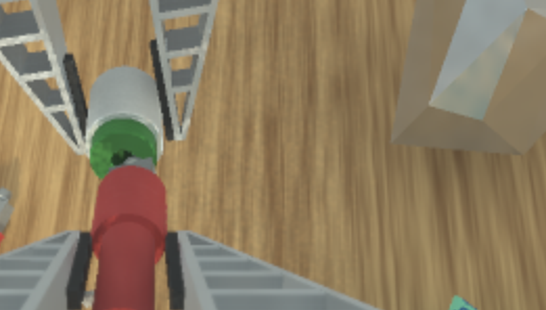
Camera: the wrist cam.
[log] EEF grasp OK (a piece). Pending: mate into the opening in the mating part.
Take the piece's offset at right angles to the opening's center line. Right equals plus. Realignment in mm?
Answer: -2.6 mm
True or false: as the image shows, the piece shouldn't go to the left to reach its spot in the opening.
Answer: False
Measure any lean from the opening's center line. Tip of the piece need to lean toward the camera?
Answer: Yes
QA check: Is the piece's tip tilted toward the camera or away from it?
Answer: The tip is tilted 10° away from the camera.
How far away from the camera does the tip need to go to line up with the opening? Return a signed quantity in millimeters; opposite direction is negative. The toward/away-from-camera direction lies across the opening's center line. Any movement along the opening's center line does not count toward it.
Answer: -0.1
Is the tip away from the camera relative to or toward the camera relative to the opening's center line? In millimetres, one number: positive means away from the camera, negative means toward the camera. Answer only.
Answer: 0.1
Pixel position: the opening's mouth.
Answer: (123, 160)
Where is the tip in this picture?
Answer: (134, 164)
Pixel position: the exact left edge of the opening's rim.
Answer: (111, 160)
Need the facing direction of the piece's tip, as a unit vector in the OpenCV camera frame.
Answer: [0.00, -0.55, 0.84]
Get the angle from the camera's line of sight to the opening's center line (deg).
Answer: 35
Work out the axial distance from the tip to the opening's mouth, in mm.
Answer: 1.2
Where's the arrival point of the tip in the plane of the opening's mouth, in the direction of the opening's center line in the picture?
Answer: (134, 161)
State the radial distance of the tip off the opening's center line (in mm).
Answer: 2.6
